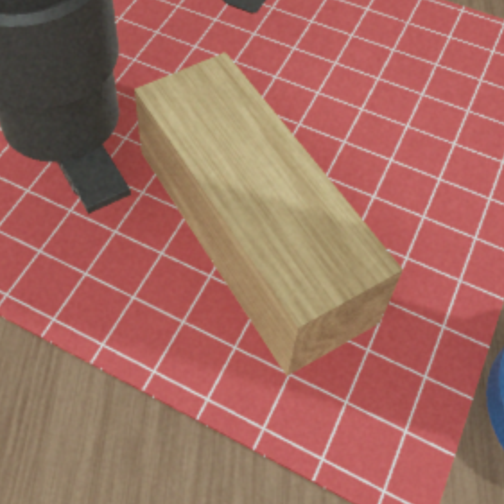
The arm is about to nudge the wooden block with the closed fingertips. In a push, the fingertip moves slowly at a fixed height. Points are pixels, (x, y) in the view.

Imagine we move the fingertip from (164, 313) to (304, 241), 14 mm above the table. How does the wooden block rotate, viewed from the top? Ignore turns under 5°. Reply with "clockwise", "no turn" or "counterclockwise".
counterclockwise
